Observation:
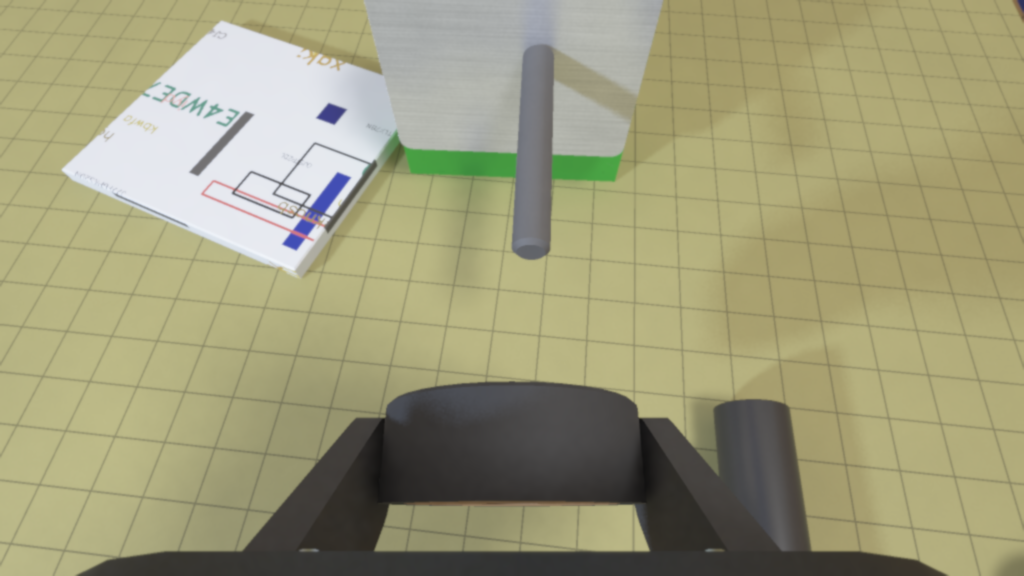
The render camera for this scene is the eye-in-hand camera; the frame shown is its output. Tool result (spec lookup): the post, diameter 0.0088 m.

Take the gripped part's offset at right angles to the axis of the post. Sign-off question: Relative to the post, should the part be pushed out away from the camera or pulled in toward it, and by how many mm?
Out away from the camera, 4.3 mm

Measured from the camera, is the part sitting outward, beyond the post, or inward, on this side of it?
Inward

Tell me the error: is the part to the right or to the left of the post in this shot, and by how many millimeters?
To the left, 2.4 millimeters

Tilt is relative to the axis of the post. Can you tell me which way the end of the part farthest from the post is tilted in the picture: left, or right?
Right

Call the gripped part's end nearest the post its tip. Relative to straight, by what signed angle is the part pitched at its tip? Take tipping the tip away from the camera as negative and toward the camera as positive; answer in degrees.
+5°

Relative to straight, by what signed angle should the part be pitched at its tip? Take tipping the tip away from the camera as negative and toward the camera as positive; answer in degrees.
-5°
